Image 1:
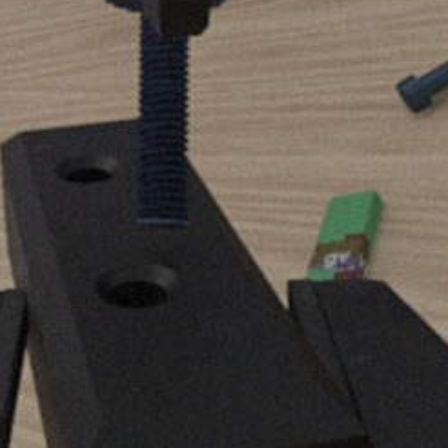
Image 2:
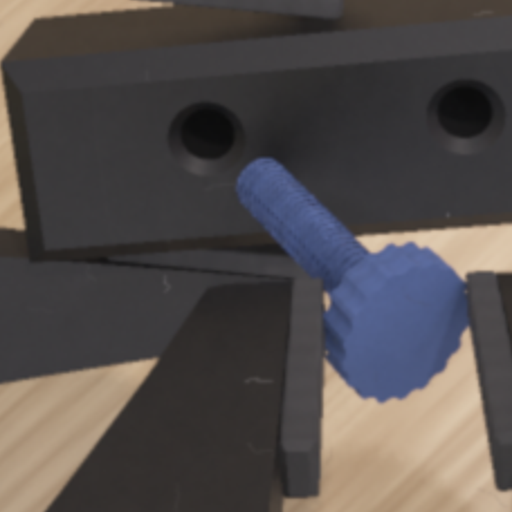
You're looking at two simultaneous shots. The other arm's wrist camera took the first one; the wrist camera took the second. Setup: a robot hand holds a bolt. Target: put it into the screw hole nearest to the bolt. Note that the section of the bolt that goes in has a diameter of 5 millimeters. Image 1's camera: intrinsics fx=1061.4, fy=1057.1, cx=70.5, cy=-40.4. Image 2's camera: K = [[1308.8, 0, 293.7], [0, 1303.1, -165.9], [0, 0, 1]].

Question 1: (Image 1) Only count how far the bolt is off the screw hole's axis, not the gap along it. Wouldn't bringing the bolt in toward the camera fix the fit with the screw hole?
Yes
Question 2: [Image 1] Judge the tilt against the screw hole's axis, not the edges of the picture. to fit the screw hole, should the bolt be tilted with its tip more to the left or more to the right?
right
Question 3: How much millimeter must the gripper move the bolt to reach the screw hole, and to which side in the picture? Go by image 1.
2.5 mm to the left
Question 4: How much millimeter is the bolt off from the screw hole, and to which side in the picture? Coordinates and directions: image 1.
2.5 mm to the right
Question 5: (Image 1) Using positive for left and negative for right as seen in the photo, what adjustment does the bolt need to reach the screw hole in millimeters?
+2.5 mm
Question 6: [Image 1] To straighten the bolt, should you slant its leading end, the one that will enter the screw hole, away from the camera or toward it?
away
